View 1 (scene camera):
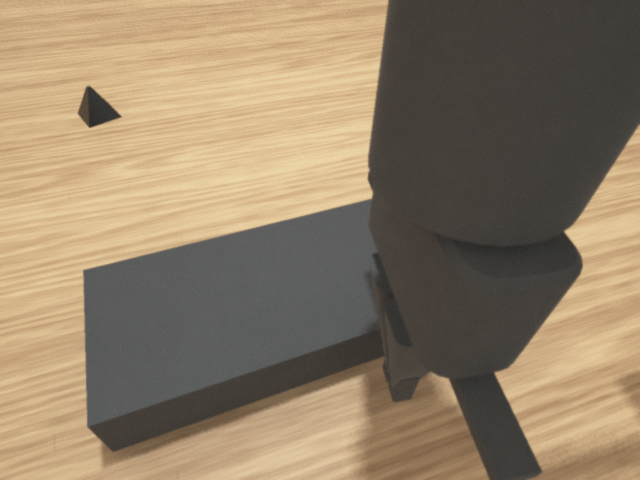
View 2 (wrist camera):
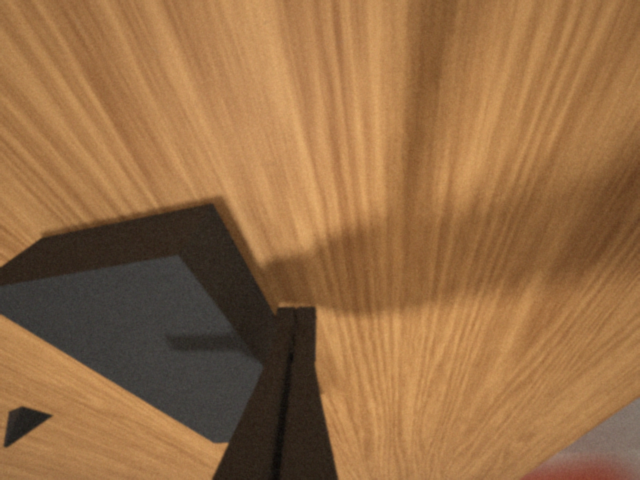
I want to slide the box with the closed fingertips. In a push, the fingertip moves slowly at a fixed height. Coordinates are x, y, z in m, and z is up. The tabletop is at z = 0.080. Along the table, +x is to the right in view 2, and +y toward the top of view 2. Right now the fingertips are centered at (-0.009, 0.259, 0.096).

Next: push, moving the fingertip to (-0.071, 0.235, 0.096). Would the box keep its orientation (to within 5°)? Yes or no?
No

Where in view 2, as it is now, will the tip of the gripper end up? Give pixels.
(194, 336)

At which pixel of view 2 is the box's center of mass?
(213, 362)
